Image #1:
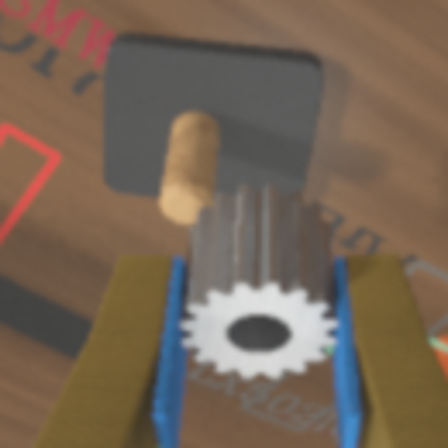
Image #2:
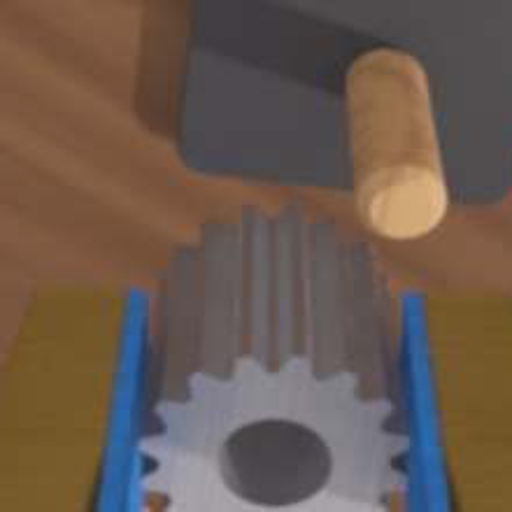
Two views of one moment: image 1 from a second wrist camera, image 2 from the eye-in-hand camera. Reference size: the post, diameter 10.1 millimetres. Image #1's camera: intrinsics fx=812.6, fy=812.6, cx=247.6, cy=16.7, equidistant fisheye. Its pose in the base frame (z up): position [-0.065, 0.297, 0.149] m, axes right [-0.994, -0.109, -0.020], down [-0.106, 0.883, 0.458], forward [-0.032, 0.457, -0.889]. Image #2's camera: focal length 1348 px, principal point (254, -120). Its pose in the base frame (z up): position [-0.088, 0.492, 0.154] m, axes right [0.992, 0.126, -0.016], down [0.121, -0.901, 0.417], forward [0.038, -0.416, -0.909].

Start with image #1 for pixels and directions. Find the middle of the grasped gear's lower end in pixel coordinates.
(260, 235)

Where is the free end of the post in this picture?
(186, 209)

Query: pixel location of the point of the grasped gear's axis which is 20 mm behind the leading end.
(259, 323)

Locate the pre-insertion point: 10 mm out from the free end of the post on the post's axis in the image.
(181, 245)

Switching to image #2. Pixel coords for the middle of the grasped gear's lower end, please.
(274, 299)

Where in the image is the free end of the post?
(402, 210)

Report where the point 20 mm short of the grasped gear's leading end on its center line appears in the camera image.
(274, 444)

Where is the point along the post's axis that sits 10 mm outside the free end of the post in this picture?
(410, 272)

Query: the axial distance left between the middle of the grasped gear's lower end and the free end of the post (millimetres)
10.7 mm

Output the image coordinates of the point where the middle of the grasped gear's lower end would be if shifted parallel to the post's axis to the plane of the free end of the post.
(274, 232)

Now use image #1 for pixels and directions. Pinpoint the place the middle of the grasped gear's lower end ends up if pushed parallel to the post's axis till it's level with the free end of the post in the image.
(261, 196)

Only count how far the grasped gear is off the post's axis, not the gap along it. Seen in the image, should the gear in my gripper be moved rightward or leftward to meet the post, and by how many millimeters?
Leftward, 13.9 mm

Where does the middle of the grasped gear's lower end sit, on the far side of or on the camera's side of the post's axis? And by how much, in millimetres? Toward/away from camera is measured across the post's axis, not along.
Camera's side, 4.5 mm

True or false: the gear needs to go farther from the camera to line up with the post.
True
